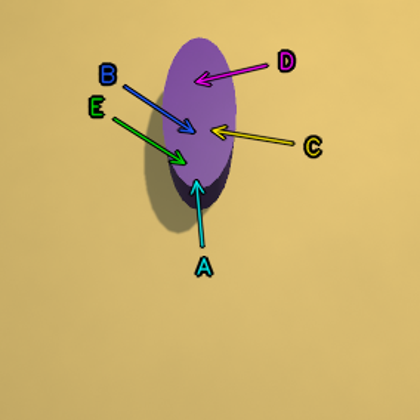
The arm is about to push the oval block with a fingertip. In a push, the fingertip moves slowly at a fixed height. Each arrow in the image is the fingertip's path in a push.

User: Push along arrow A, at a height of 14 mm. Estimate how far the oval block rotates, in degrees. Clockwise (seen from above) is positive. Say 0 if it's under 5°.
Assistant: 0
